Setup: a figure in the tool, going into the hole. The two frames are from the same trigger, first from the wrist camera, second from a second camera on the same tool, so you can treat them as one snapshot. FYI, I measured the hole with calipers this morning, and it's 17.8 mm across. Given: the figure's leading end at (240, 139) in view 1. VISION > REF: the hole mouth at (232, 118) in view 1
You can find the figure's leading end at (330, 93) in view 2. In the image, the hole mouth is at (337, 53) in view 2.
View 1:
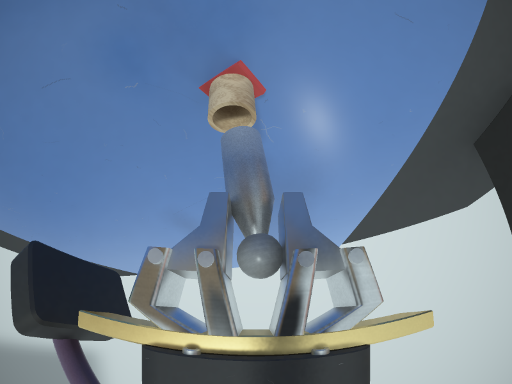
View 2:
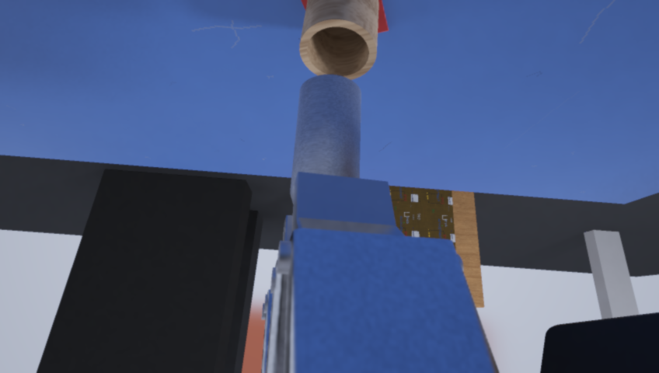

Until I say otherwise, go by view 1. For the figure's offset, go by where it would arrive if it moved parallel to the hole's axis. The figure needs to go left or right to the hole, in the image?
Left
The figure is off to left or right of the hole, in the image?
Right
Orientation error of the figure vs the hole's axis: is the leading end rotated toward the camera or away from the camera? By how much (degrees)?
Away, 4°
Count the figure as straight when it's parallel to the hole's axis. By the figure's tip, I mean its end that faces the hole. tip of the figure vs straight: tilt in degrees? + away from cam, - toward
+4°
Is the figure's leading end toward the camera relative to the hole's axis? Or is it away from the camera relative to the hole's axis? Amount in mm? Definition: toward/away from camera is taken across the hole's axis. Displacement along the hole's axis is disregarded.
0 mm
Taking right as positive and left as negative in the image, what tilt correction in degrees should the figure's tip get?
5°
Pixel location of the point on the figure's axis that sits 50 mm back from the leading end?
(260, 256)
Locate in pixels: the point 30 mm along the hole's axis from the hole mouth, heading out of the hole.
(233, 177)
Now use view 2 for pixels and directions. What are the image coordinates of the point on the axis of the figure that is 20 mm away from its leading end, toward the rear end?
(326, 158)
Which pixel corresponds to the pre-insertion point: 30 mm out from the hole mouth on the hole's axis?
(327, 142)
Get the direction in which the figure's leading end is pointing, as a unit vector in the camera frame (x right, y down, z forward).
[0.05, -0.94, 0.33]
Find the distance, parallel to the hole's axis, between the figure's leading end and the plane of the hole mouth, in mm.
12 mm
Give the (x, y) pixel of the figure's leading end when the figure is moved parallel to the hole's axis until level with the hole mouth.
(334, 62)
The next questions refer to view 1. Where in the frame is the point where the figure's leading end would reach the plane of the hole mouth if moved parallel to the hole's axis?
(239, 118)
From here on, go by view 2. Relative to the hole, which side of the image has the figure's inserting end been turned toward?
Left
